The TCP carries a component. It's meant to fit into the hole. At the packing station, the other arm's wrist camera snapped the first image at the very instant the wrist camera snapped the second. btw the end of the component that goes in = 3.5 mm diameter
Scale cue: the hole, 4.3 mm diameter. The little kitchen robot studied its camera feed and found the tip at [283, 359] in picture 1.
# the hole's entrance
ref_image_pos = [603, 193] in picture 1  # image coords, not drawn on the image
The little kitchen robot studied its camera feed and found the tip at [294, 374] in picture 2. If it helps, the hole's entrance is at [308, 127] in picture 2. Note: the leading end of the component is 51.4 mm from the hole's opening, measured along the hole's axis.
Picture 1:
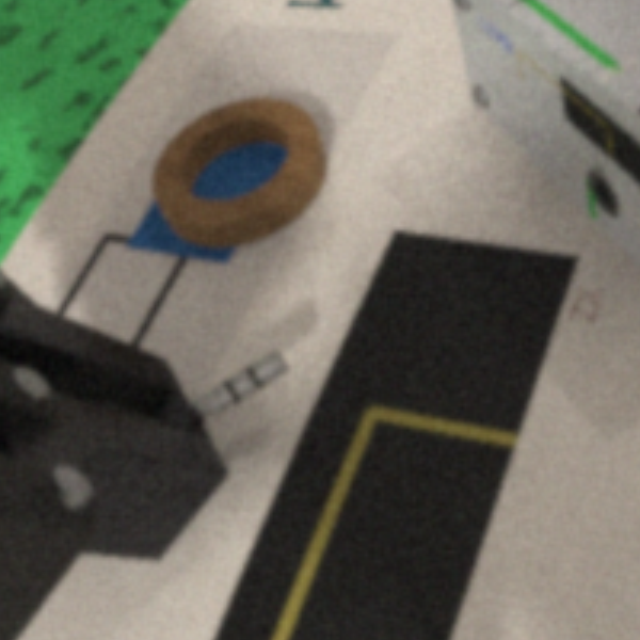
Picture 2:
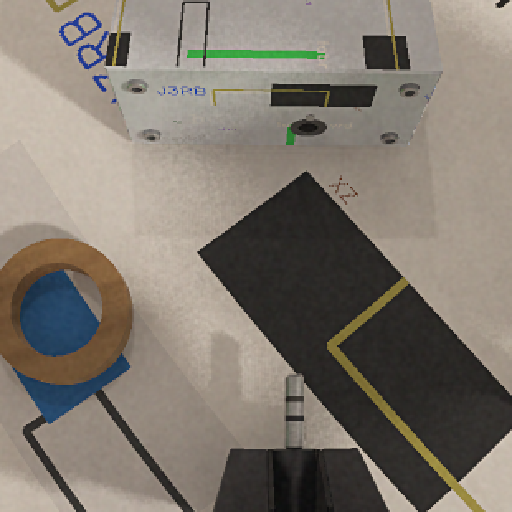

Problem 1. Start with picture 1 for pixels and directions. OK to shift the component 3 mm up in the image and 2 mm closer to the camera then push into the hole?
No. That move goes the wrong way. Shift the component 3 mm down in the image and 2 mm closer to the camera. Then guide it straight in.
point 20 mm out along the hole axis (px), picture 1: [488, 260]
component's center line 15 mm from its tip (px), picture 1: [191, 418]
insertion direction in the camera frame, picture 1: [0.81, -0.51, 0.30]
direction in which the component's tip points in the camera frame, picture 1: [0.80, -0.53, 0.28]
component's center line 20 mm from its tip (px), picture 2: [293, 481]
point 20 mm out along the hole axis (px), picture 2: [310, 216]
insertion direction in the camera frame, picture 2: [0.02, -0.87, 0.48]
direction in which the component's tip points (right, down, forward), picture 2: [0.02, -0.89, 0.46]
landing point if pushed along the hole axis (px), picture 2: [292, 126]
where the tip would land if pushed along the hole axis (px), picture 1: [589, 178]
